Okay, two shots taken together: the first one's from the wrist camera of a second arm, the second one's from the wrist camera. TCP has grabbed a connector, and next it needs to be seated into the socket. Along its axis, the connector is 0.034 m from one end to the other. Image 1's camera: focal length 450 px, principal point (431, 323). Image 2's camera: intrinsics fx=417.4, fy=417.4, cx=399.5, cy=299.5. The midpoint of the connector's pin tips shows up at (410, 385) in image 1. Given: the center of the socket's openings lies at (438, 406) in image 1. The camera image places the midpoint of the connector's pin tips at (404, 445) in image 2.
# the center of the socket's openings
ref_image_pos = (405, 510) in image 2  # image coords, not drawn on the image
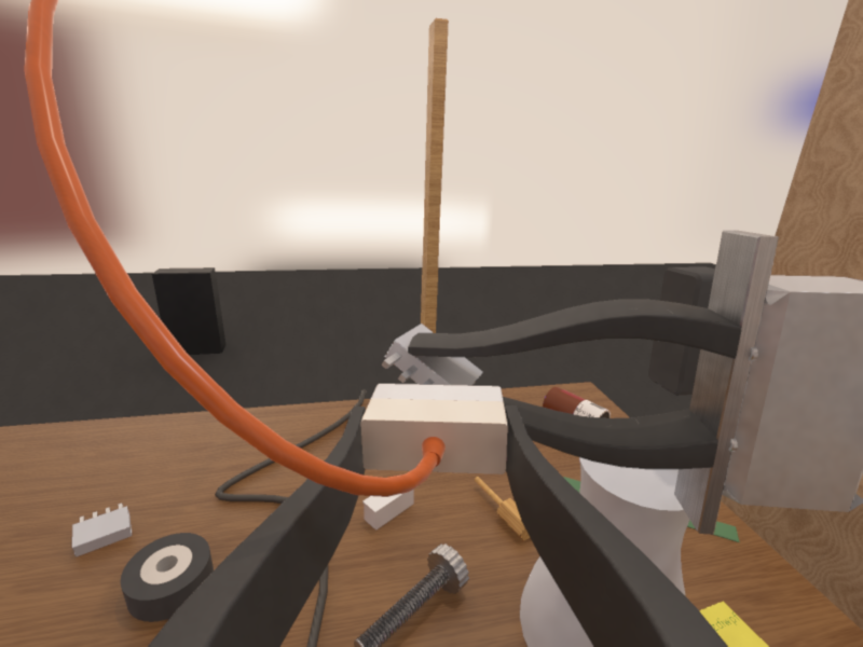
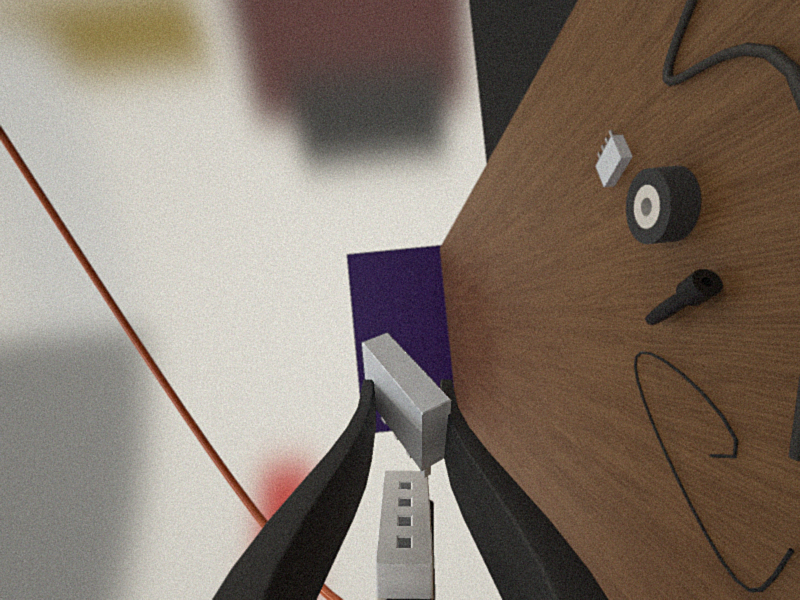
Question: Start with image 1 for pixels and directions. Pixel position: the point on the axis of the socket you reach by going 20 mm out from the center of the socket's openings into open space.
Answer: (441, 381)
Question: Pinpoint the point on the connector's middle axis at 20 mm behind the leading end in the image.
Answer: (433, 366)
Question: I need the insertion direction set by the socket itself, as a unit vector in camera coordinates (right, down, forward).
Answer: [-0.07, 0.28, -0.96]
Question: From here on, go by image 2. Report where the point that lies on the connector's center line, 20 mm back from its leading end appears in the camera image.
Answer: (403, 402)
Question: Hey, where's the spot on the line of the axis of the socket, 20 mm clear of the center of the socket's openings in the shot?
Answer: (404, 453)
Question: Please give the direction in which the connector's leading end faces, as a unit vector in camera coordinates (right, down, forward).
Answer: [0.02, 0.83, 0.56]
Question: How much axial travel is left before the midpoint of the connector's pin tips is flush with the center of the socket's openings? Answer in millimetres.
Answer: 15.7 mm
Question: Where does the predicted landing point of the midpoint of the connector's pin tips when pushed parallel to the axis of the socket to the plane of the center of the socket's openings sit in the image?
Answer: (405, 486)
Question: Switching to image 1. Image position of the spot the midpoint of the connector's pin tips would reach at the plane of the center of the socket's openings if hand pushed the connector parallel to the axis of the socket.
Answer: (404, 405)
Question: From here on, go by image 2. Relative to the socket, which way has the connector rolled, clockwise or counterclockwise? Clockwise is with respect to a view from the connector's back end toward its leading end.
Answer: counterclockwise
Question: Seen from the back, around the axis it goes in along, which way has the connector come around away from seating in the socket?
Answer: Counterclockwise
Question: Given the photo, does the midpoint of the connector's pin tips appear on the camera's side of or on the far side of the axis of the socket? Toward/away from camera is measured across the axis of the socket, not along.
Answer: far side
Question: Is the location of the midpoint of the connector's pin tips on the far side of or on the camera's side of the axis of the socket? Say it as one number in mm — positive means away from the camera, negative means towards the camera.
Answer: +10.9
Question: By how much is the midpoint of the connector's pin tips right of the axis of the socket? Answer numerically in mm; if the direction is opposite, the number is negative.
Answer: +0.1
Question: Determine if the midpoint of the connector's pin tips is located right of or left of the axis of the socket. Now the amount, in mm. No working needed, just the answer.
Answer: 0.1 mm right
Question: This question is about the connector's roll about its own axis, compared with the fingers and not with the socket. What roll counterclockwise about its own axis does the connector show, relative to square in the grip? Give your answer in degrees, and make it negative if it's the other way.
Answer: +32
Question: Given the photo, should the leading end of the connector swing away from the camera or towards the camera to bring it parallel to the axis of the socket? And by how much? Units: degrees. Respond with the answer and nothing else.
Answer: 20° towards
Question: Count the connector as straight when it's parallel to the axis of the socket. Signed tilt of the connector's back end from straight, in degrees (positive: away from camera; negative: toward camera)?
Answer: -20°
